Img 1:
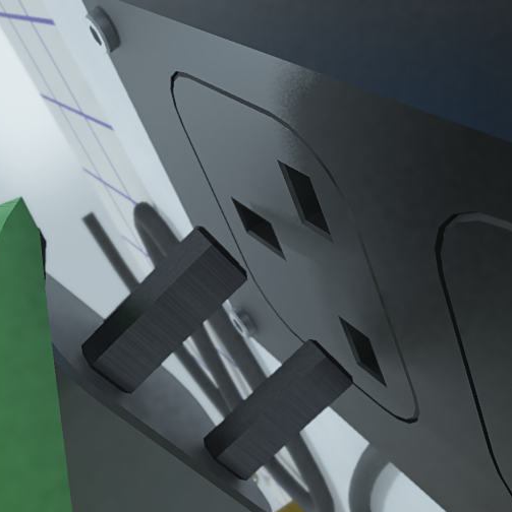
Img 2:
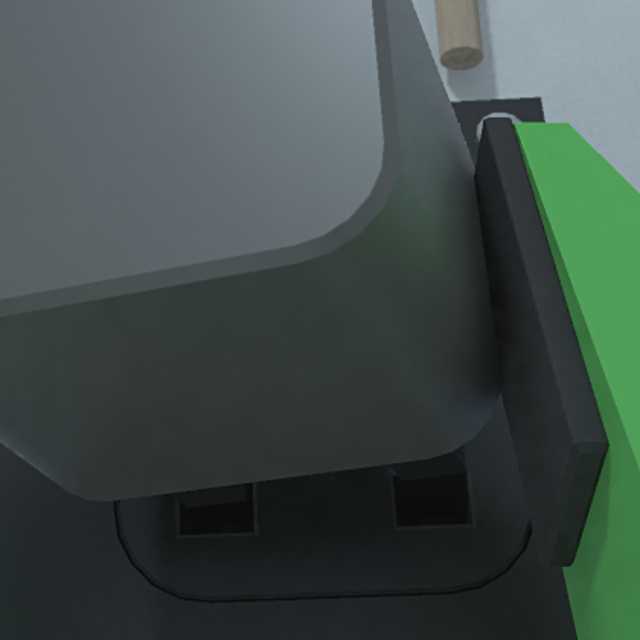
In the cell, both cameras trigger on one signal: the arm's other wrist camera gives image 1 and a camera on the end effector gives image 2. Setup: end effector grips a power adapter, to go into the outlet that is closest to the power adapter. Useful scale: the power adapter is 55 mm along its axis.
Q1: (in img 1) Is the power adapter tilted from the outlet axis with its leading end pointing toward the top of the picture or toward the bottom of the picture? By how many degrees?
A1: 10 degrees up

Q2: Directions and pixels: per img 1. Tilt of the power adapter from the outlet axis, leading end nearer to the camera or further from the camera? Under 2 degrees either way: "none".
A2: nearer

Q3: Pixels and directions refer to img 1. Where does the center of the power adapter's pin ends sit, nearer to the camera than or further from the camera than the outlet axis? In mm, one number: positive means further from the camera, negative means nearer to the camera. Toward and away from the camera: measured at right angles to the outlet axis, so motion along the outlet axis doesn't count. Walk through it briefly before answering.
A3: Img 1: leading end at [246, 270], outlet at [289, 250]
Img 2: leading end at [318, 383], outlet at [318, 412]
Let g be the gap along the axis, d the offset away from img 1's camera, and s the offset downward in img 1
s ≈ -0.9 mm
In img 1 it looks 5.4 mm out along the axis: 0.96 g + 0.28 d = 5.4
In img 2 it looks 2.9 mm out along the axis: 0.31 g + 0.74 d - 0.6 s = 2.9
Solving: g = 5.3 mm, d = 0.9 mm
Final answer: +0.9
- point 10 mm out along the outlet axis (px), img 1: [219, 298]
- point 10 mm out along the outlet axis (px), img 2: [318, 380]
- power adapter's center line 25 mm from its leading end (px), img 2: [236, 272]
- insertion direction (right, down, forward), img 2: [0.06, 0.49, 0.87]
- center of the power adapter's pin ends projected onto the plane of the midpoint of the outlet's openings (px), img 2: [318, 399]
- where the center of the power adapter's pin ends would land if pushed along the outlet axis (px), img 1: [283, 245]
